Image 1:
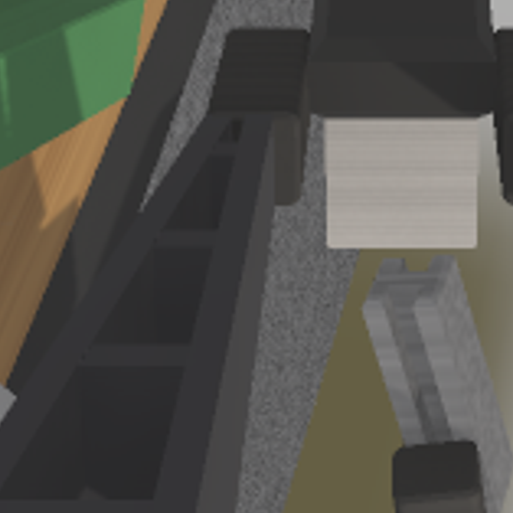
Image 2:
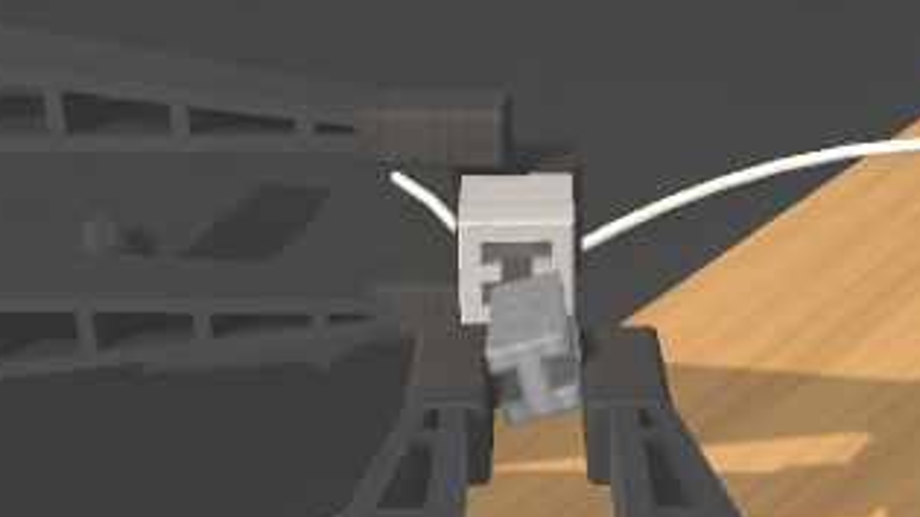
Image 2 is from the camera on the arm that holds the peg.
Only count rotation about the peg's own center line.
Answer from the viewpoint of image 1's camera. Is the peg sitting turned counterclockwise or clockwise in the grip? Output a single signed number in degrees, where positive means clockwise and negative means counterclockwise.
15.6
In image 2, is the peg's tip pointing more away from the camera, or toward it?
Away
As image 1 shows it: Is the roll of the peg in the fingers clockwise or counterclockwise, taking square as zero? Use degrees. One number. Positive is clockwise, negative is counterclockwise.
15.6
